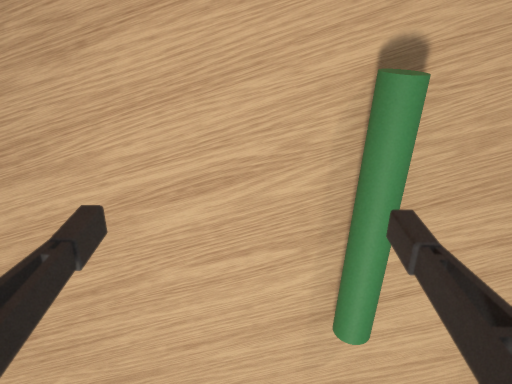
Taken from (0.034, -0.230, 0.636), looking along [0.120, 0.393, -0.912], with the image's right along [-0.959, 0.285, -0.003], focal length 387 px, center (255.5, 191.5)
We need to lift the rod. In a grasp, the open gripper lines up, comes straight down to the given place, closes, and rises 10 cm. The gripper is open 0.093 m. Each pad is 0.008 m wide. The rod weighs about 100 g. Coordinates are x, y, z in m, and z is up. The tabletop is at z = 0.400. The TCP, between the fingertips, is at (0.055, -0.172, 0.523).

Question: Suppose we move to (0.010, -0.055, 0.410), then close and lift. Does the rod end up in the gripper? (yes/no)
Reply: yes
